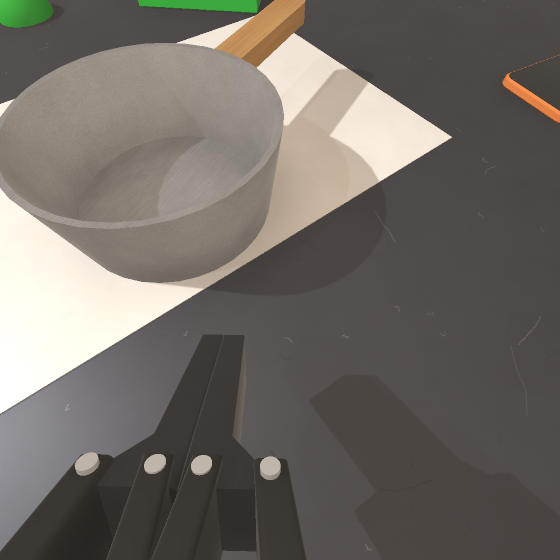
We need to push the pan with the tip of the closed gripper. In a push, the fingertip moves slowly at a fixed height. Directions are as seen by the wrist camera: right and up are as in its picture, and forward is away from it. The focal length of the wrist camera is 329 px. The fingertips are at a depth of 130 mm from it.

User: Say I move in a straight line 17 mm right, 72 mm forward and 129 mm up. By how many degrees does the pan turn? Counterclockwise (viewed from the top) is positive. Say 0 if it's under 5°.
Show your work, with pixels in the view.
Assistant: The push goes from (225, 358) to (271, 120).
In the view, it goes mostly up.
The center of mass is at (170, 168). Projected to the push's height, it's at (158, 136).
The push's line passes right of the center of mass.
Pushing up, right of the center of mass, turns it counterclockwise.
Answer: 31
